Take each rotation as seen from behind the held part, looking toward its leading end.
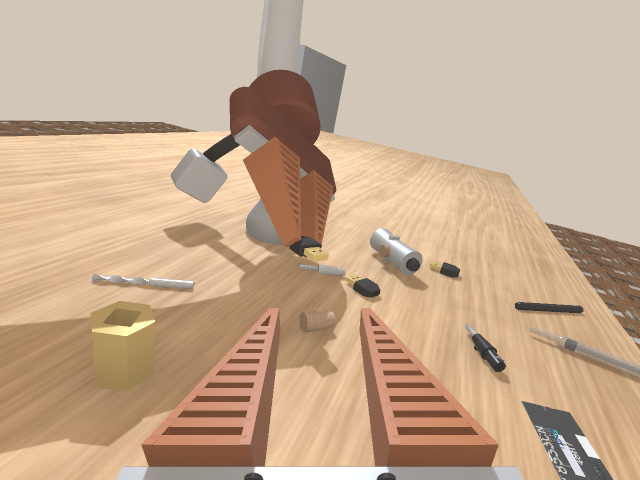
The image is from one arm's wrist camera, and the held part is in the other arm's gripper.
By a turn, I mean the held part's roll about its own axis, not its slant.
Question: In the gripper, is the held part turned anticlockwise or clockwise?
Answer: Clockwise
